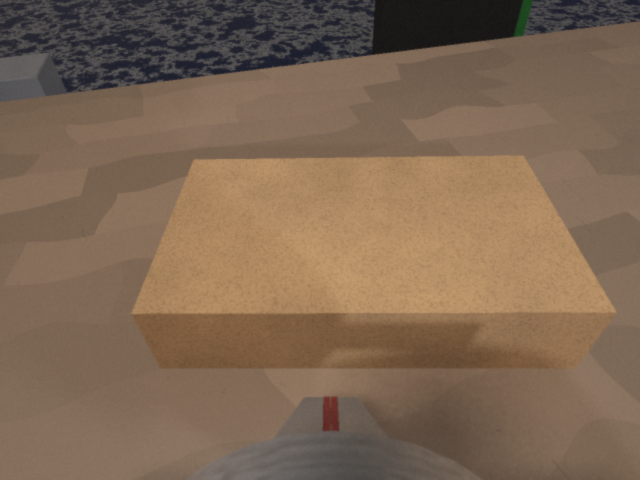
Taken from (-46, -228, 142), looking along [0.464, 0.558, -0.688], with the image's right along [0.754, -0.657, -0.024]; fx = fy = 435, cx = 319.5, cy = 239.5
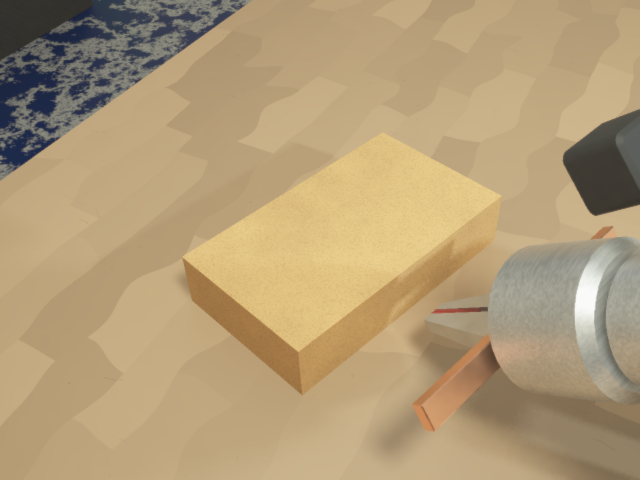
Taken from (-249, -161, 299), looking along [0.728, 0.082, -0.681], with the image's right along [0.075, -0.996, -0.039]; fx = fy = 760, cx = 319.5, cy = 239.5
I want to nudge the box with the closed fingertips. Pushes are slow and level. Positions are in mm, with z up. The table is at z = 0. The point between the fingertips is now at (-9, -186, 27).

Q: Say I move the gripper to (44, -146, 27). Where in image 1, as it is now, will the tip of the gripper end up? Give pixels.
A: (363, 240)

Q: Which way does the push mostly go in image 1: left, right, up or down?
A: up

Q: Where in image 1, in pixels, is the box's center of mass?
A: (360, 250)

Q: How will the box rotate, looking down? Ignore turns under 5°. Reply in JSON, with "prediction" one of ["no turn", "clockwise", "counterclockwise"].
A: {"prediction": "no turn"}
